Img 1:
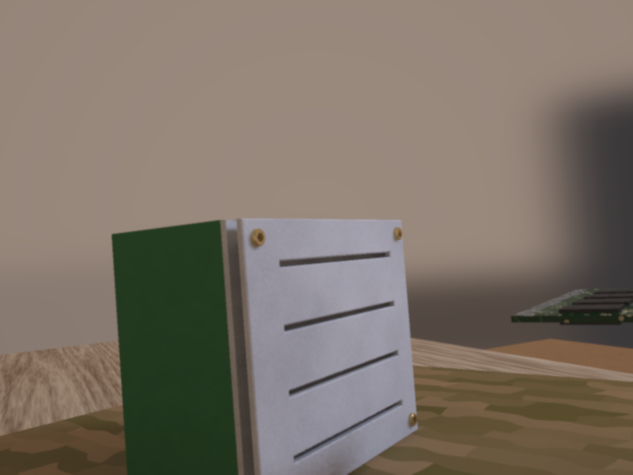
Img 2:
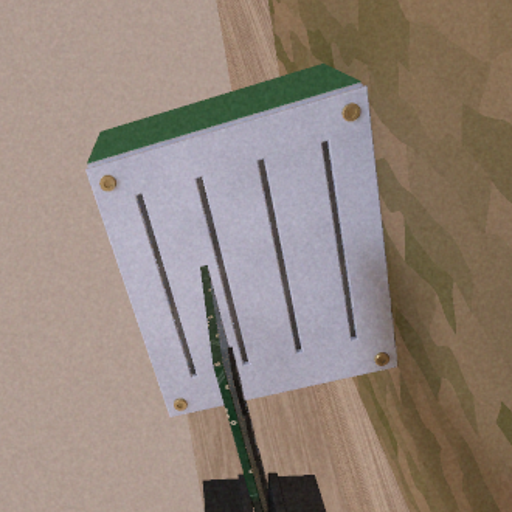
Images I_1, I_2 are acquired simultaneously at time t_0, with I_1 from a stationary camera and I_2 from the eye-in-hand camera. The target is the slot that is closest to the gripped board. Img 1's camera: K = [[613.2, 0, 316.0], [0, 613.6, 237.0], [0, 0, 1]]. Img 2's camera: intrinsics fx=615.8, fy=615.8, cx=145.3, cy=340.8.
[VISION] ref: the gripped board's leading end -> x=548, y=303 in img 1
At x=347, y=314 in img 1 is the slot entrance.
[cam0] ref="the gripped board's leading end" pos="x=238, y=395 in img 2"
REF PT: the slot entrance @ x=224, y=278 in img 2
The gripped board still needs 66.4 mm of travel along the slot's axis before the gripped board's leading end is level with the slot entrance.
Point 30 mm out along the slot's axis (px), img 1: x=428, y=313
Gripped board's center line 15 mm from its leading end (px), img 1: x=606, y=302
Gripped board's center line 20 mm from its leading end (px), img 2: x=248, y=450
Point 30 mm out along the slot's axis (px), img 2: x=233, y=321
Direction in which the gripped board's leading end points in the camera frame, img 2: [0.02, -0.50, 0.87]
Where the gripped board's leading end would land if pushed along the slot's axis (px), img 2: x=217, y=279
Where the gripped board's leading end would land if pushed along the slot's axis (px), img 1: x=347, y=307
